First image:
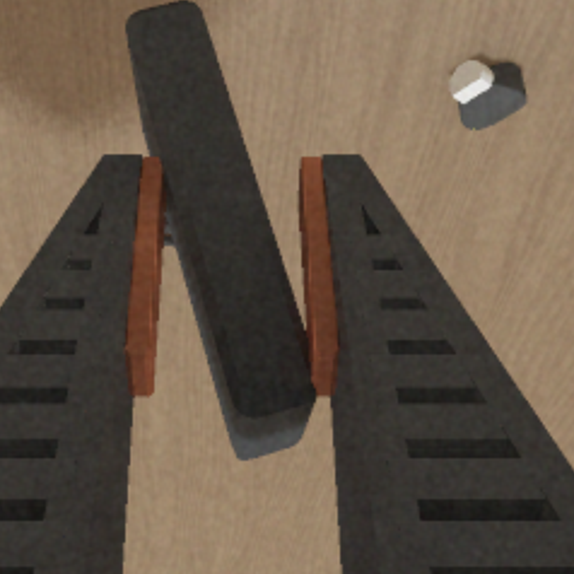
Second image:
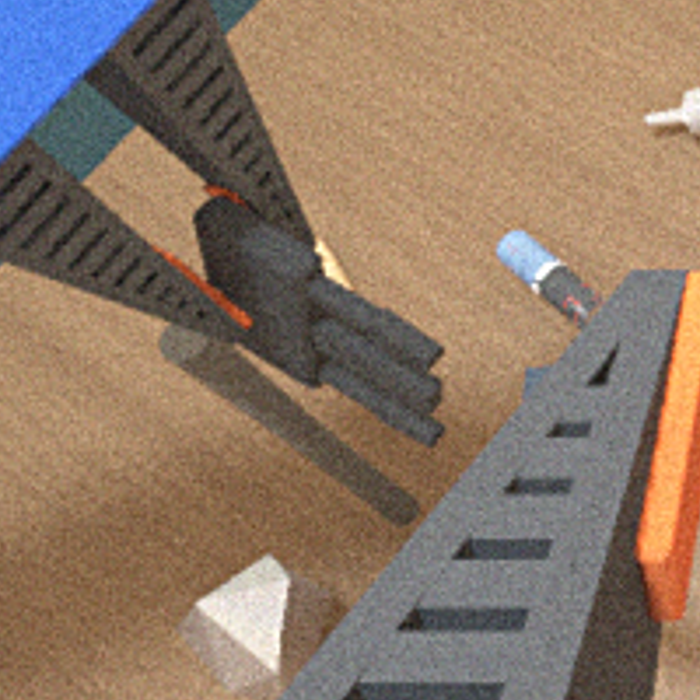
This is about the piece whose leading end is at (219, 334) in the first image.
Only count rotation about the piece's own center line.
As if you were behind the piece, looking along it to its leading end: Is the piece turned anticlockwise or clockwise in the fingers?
Anticlockwise
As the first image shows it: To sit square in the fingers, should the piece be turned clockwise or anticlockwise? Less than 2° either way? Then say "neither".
Clockwise
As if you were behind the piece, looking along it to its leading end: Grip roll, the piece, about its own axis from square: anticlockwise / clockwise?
Anticlockwise
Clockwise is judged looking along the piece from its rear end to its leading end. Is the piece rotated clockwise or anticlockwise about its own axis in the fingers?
Anticlockwise
